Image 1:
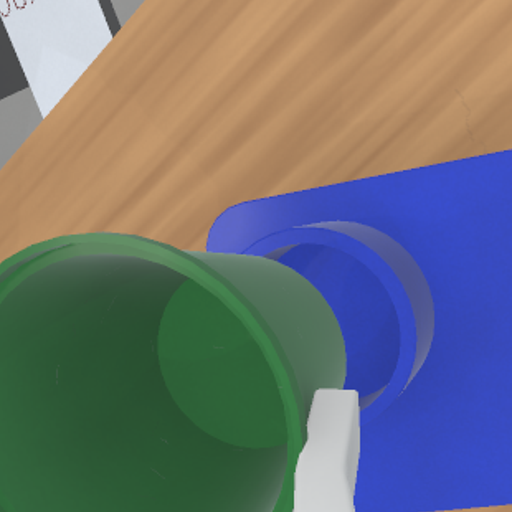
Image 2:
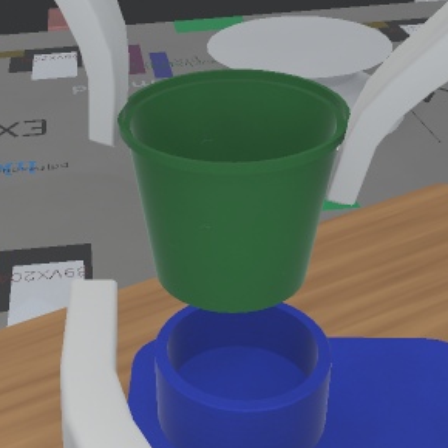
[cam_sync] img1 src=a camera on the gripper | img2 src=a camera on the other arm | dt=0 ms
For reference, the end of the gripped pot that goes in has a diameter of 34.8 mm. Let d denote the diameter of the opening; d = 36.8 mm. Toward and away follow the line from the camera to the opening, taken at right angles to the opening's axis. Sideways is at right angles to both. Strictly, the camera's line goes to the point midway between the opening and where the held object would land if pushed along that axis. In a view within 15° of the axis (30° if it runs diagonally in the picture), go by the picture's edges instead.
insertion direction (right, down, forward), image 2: [0.06, 0.84, 0.54]
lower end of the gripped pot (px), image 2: [230, 266]
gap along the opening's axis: 23.0 mm
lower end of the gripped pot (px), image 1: [248, 356]

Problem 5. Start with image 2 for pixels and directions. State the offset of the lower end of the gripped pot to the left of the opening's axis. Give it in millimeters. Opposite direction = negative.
3.0

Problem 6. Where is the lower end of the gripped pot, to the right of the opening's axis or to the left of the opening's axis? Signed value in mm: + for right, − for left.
-3.0
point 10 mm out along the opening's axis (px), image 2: [242, 314]
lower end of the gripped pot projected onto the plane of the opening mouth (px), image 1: [296, 329]
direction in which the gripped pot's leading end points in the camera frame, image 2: [0.06, 0.84, 0.54]
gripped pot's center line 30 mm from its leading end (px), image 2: [231, 149]

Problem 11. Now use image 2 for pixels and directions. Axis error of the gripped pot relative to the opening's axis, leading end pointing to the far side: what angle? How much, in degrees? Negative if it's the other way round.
0
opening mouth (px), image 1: [311, 335]
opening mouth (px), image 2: [241, 346]
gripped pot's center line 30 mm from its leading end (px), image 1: [154, 409]

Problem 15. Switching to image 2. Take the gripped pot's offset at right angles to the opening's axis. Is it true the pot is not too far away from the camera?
No

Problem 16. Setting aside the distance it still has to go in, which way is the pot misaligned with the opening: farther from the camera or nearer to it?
Farther
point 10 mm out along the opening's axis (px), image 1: [293, 346]
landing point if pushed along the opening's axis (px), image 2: [229, 342]

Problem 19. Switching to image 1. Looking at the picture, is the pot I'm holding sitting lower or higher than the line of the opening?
higher

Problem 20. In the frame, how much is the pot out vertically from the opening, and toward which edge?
2.6 mm, toward the top edge
